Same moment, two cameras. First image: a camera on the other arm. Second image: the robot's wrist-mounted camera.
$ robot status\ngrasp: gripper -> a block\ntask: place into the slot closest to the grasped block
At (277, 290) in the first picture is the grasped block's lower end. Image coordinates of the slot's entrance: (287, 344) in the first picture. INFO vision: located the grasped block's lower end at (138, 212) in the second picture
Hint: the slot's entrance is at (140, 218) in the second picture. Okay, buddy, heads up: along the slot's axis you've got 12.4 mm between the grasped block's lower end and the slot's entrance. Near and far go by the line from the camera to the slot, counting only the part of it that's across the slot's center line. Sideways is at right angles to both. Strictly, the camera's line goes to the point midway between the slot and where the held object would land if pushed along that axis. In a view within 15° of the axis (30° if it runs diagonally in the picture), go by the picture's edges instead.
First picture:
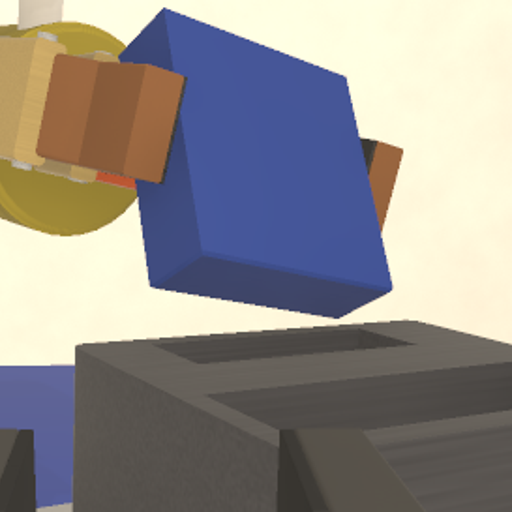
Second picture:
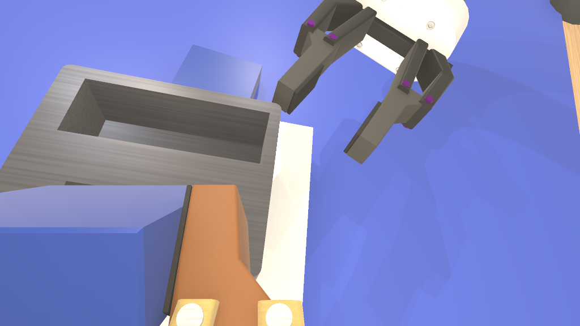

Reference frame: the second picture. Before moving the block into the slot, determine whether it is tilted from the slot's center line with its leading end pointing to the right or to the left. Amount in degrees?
27 degrees right
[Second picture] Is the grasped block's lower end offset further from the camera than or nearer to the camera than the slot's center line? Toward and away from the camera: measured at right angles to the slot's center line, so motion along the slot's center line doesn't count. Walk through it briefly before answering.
The second picture: leading end at (138, 212), slot at (140, 218)
The first picture: leading end at (277, 290), slot at (287, 344)
Let g be the gap along the axis, d the offset away from the second picture's camera, and s the offset to the right in the second picture
s ≈ 0.4 mm
In the second picture it looks 2.0 mm out along the axis: 0.39 g + 0.92 d = 2.0
In the first picture it looks 12.2 mm out along the axis: 0.98 g - 0.03 d - 0.2 s = 12.2
Solving: g = 12.4 mm, d = -3.1 mm
=> Nearer
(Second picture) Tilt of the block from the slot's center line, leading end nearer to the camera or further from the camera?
Further
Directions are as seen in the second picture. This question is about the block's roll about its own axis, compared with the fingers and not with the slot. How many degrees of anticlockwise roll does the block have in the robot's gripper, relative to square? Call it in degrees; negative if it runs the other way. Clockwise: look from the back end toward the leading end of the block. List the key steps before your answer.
Across its leading end, its midline runs from (137, 187) to (138, 237)
Square in the fingers, that would run from (137, 187) to (138, 237)
So it's rolled about 0°
=> 0
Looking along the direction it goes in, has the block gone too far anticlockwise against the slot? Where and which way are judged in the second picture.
Yes
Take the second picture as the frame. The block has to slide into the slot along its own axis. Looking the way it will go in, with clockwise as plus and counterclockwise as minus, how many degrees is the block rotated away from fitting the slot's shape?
-8°
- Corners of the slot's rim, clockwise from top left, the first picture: (151, 344), (359, 328), (416, 344), (198, 364)
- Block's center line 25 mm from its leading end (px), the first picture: (260, 194)
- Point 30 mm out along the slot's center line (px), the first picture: (297, 214)
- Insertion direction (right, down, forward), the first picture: [-0.04, 0.97, 0.24]
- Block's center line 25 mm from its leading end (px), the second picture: (94, 230)
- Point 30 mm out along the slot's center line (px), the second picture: (119, 184)
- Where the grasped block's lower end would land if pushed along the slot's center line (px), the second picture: (145, 224)
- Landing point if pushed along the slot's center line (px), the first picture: (273, 343)
